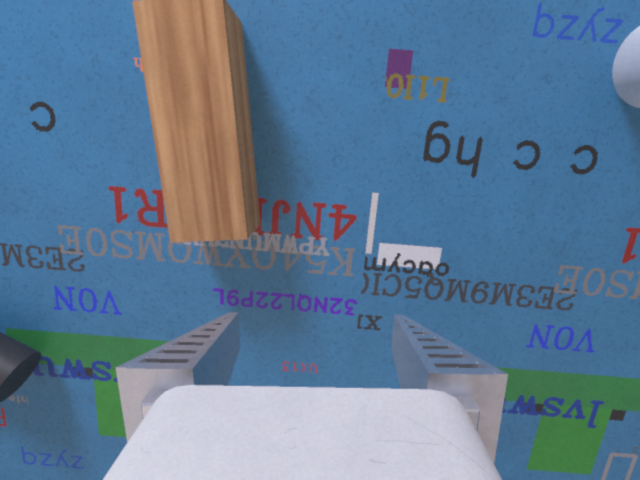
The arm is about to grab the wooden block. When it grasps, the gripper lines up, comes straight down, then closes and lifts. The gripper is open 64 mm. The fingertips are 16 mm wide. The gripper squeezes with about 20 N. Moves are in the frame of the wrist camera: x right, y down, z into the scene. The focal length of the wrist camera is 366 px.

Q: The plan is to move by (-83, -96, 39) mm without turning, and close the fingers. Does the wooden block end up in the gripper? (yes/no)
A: no

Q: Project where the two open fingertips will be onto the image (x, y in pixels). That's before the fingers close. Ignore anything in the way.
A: (97, 129) and (218, 130)

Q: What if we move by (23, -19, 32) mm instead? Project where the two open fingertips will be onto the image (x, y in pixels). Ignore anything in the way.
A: (298, 277) and (425, 279)

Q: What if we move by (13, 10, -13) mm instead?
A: (266, 363) and (434, 366)

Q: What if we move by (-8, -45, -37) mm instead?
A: (187, 217) and (389, 219)

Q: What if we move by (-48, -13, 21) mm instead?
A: (148, 291) and (282, 293)

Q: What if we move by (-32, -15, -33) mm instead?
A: (118, 309) and (313, 312)

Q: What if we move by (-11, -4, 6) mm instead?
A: (216, 317) and (363, 319)

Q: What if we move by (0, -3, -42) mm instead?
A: (209, 353) and (419, 356)

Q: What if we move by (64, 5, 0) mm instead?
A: (392, 342) and (546, 345)
